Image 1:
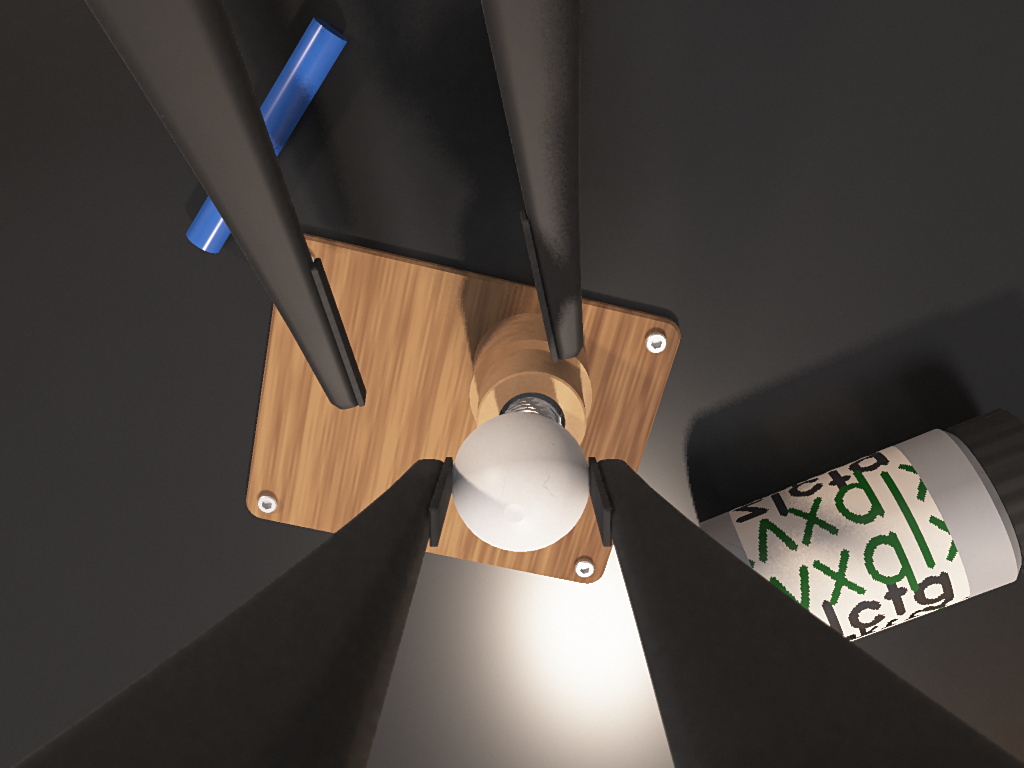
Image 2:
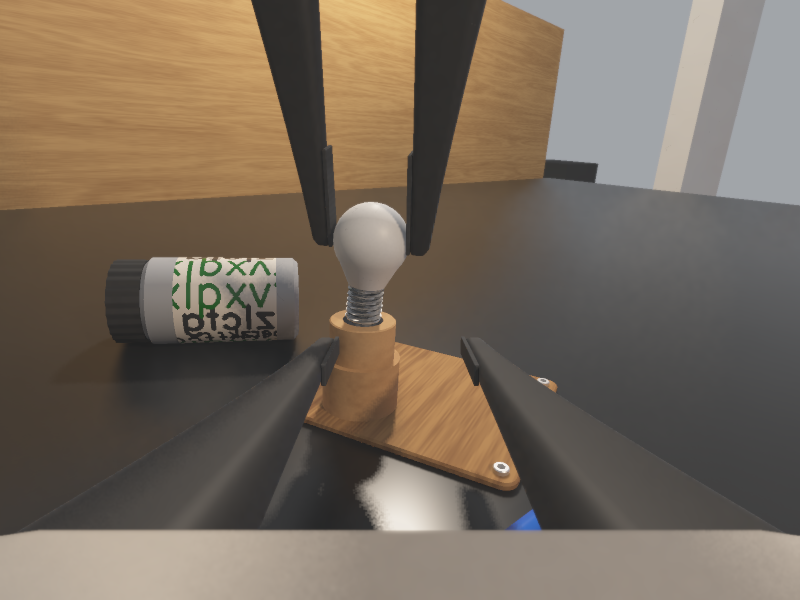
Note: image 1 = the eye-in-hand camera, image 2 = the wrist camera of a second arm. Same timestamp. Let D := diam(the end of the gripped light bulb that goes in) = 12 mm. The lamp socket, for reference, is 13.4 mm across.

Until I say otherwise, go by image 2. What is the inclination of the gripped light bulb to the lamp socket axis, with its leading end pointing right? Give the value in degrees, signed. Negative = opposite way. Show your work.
Leading end at (362, 317)
30 mm back along its center line: (372, 229)
If it were straight, that would be at (366, 227)
The difference has a component of 6.4 px right
At about 3.25 px/mm, that's 6.4 / 3.25 = 2.0 mm
Its rear end leans asin(2.0 / 30) = 4° that way, so its leading end points left
Answer: -4
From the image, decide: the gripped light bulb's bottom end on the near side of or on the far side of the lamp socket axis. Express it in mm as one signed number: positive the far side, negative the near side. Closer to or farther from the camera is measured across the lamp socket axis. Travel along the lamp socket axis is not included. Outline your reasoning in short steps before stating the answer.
Image 2: leading end at (362, 317), lamp socket at (363, 319)
Image 1: leading end at (531, 423), lamp socket at (531, 423)
Let g be the gap along the axis, d the offset away from image 2's camera, and s the offset to the right in image 2
s ≈ -0.1 mm
In image 2 it looks 0.6 mm out along the axis: 0.94 g + 0.35 d = 0.6
In image 1 it looks 0.1 mm out along the axis: 0.42 g + 0.88 d + 0.22 s = 0.1
Solving: g = 0.7 mm, d = -0.2 mm
Answer: -0.2
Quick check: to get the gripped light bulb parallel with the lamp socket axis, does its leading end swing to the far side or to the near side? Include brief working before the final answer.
If it were straight, the gripped light bulb would be seen about 70° from end-on
It's seen about 65° from end-on
Its rear end leans 70 - 65 = 5° to the near side, so its leading end points to the far side
Answer: near side
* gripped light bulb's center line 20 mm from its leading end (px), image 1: (523, 465)
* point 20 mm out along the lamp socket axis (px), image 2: (365, 260)
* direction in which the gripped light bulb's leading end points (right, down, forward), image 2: [-0.13, 0.92, 0.38]
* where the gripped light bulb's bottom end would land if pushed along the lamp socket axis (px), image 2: (362, 319)
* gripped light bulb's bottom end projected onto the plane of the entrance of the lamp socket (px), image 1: (531, 422)
